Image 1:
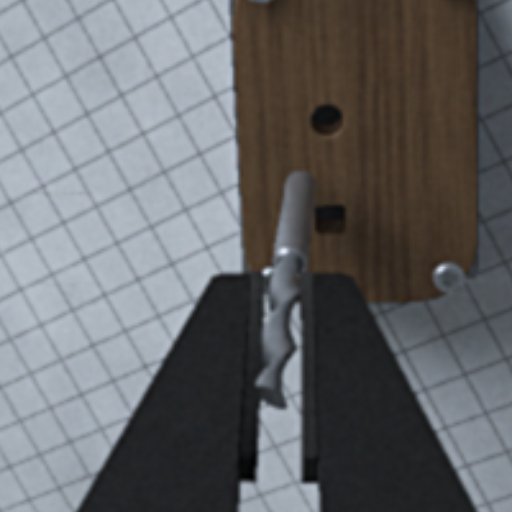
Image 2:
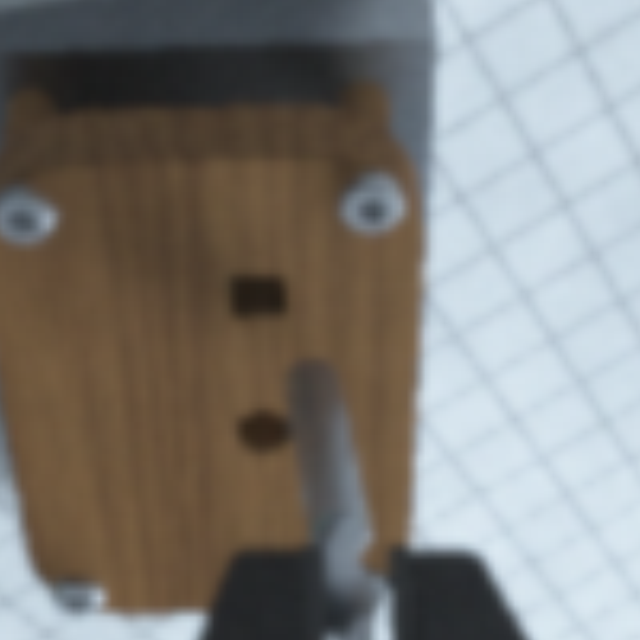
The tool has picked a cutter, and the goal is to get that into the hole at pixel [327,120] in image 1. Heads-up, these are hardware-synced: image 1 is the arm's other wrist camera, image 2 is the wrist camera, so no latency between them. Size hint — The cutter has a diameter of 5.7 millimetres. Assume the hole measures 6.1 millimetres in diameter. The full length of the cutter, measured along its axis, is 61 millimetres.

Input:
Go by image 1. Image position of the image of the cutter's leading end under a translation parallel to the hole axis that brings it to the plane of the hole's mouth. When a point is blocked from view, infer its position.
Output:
(301, 178)
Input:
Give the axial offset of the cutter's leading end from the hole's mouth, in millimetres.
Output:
3.1 mm
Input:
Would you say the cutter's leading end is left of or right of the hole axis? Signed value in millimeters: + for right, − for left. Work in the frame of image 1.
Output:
-4.9
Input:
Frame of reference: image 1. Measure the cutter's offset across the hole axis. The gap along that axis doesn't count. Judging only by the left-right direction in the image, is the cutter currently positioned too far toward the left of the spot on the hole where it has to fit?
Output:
Yes
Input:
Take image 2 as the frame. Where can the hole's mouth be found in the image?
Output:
(262, 432)
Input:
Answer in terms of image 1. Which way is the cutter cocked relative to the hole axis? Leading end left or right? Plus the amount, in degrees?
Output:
Right, 4°
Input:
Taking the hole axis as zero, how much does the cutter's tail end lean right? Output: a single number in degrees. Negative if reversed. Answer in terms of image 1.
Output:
-4
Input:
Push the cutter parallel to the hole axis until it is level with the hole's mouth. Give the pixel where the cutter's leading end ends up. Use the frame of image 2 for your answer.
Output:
(309, 356)
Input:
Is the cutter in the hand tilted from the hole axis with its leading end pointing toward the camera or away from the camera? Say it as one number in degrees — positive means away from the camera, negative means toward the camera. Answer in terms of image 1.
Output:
-11
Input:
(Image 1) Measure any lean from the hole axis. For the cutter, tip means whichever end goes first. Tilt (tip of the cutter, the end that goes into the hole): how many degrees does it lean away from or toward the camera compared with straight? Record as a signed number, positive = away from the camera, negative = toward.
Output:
-11°
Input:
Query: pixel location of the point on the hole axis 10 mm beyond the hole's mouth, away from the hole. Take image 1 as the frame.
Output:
(328, 135)
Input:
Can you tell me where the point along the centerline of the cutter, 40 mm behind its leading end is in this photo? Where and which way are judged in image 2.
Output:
(355, 626)
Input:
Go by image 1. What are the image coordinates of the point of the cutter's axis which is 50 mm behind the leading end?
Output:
(277, 348)
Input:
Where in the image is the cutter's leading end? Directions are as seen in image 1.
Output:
(301, 183)
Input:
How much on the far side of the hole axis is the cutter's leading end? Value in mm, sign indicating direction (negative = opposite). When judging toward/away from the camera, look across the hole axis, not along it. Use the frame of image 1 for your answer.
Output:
+11.1
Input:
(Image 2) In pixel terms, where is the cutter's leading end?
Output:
(310, 377)
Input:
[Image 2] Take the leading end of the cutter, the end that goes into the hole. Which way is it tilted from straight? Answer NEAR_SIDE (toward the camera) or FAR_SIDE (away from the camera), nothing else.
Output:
FAR_SIDE
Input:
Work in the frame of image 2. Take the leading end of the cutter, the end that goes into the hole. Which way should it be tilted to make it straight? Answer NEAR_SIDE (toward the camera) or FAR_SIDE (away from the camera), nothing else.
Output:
NEAR_SIDE
